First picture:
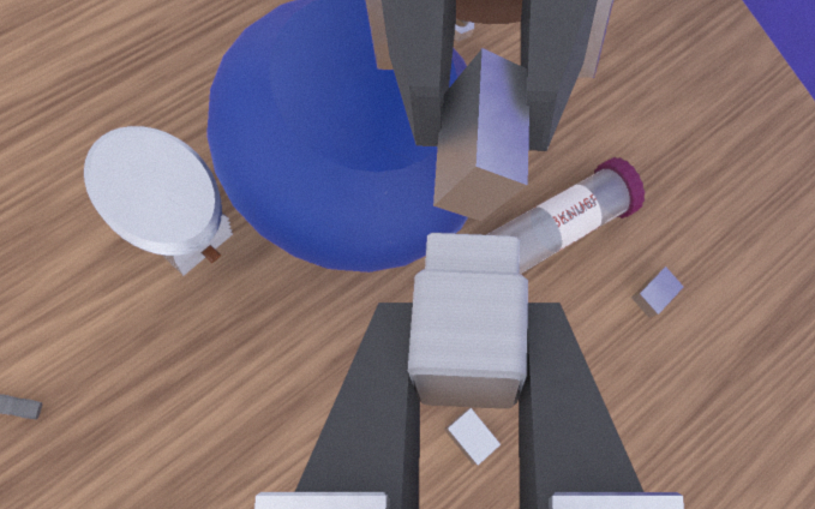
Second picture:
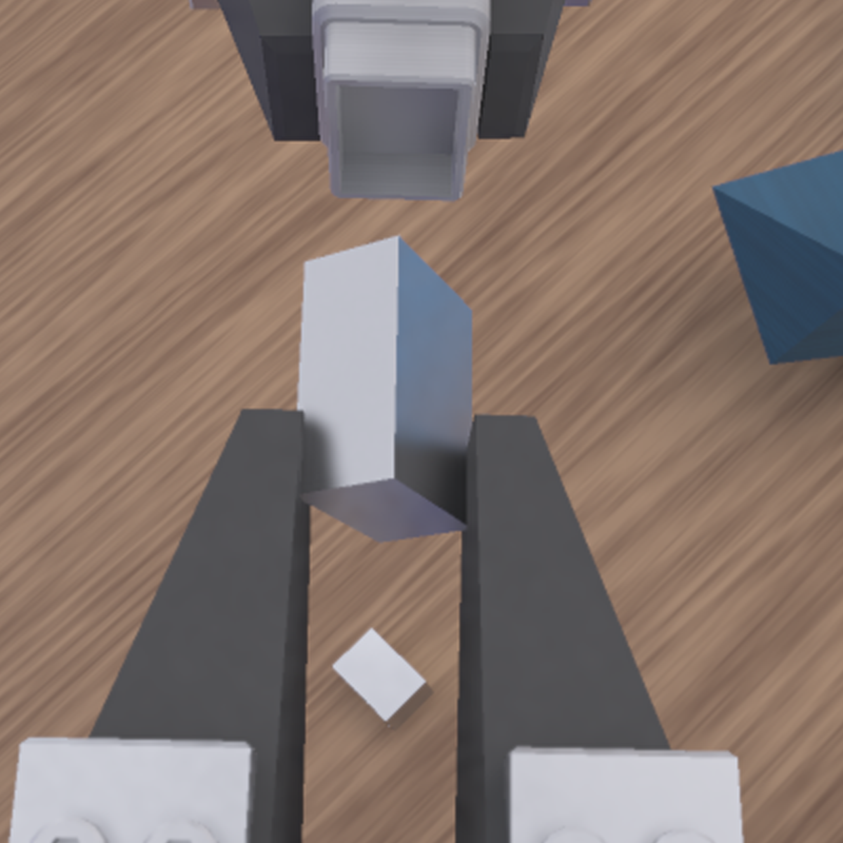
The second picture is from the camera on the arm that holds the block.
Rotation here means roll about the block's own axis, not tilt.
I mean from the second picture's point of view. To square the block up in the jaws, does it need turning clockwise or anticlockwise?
clockwise
